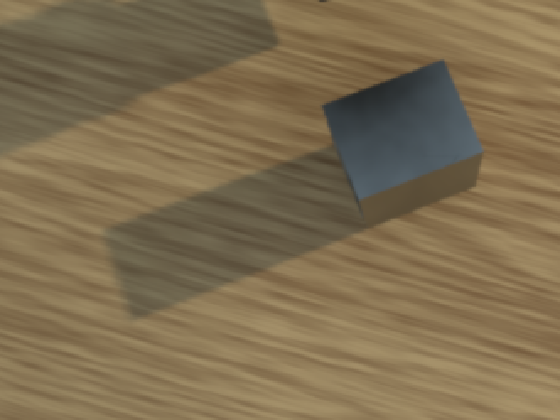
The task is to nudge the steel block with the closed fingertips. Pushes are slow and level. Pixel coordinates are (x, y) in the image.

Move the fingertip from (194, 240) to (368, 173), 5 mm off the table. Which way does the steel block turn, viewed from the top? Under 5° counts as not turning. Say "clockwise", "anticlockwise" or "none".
none

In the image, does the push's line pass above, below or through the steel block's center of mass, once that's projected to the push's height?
Through it
